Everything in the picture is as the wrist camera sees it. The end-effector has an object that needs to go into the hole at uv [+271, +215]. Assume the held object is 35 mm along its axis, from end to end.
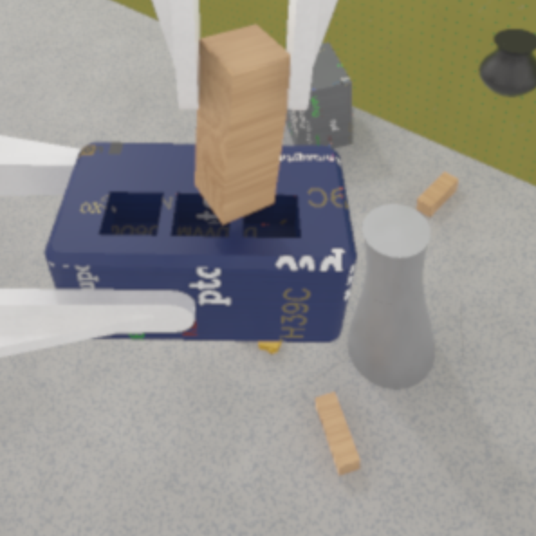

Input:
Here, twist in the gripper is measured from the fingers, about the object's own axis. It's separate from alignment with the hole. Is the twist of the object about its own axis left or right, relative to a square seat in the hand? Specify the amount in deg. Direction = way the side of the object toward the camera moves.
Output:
right, 31 degrees
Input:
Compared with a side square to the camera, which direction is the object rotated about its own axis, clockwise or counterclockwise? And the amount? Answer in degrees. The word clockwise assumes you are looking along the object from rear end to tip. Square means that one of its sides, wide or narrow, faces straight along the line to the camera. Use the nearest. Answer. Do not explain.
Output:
counterclockwise, 34 degrees
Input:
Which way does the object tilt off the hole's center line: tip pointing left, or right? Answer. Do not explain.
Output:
left
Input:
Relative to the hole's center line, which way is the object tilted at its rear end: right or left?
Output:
right
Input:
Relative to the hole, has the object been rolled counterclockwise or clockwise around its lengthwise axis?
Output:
counterclockwise
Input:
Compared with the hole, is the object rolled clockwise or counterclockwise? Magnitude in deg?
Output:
counterclockwise, 32 degrees
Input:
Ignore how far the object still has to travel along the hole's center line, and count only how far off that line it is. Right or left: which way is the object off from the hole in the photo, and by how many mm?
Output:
Left, 7.7 mm
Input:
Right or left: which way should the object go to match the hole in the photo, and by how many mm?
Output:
Right, 7.7 mm
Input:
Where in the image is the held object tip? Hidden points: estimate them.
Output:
[233, 194]
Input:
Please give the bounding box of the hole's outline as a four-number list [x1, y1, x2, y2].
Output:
[242, 193, 301, 238]
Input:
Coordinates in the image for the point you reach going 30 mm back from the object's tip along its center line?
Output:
[243, 72]
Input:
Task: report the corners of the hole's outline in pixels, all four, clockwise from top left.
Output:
[243, 193], [298, 194], [301, 238], [242, 237]
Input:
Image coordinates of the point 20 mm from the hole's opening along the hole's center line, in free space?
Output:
[275, 143]
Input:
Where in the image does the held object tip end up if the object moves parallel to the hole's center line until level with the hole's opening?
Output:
[233, 214]
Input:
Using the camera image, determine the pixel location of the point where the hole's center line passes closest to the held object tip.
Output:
[272, 195]
